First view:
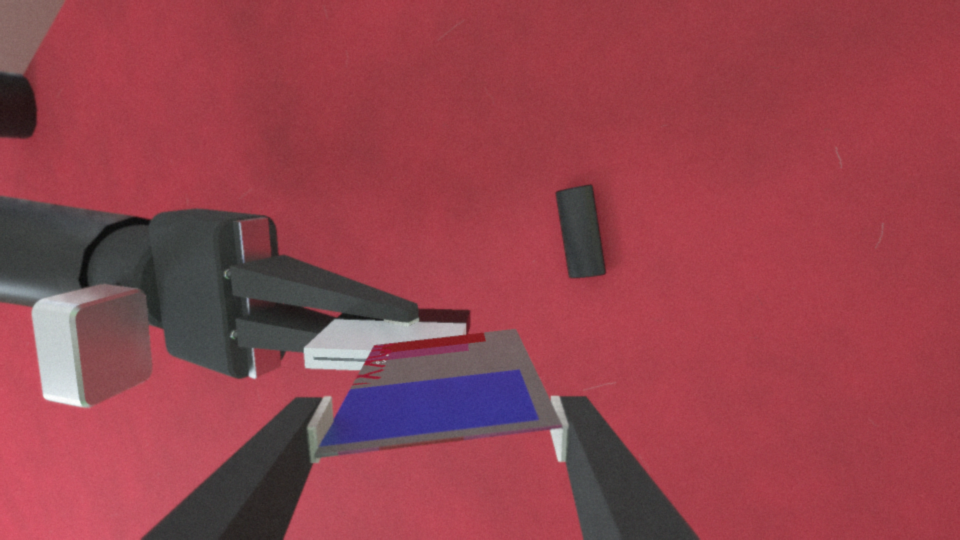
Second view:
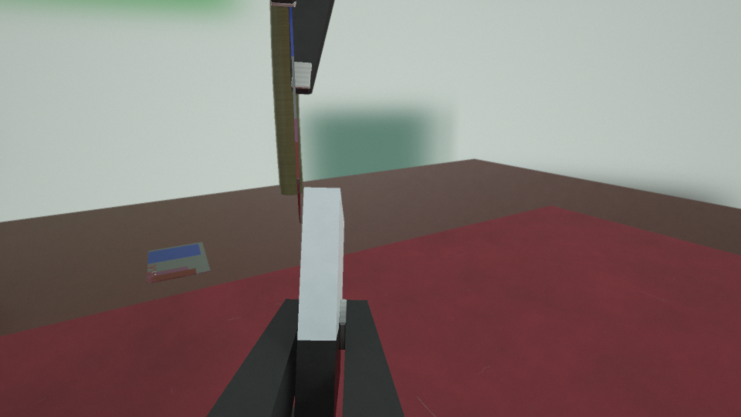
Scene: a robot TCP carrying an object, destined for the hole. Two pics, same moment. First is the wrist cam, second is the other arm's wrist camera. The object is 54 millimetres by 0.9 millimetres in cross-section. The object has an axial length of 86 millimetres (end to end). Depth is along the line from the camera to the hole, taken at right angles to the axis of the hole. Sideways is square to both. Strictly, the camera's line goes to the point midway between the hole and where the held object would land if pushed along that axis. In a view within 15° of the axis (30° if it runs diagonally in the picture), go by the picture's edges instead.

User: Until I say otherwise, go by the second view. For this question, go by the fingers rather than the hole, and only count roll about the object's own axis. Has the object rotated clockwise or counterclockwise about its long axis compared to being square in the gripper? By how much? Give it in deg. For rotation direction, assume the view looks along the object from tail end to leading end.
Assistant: counterclockwise, 6°
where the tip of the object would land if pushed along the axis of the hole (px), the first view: (447, 332)

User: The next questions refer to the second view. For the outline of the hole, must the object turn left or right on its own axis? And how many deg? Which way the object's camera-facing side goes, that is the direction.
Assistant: left, 6°

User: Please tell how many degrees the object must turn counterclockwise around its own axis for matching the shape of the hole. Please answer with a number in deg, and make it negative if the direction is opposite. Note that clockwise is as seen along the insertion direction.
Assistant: -6

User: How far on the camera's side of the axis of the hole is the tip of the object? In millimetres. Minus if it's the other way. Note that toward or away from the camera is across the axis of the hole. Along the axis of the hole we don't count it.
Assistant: -29

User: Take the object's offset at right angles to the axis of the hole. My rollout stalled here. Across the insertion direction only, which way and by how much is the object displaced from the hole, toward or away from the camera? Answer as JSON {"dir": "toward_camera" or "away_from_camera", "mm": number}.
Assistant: {"dir": "away_from_camera", "mm": 29}
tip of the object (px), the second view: (299, 204)
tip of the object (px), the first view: (445, 337)
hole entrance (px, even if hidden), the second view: (328, 208)
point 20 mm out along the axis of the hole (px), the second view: (330, 147)
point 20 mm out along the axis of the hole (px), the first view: (364, 383)

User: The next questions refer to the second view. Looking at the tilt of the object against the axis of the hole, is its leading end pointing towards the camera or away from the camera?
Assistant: towards

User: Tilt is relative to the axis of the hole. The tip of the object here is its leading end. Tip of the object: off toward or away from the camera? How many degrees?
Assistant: Toward, 8°
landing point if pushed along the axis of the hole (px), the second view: (298, 219)

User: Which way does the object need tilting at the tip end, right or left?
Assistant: Left

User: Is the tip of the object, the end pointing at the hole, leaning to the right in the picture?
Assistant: Yes
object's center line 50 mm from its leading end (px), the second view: (294, 91)
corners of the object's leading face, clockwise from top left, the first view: (377, 344), (512, 328), (512, 331), (378, 346)
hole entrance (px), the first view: (379, 360)
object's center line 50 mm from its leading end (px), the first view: (442, 383)

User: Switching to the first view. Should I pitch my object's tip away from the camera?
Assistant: No.
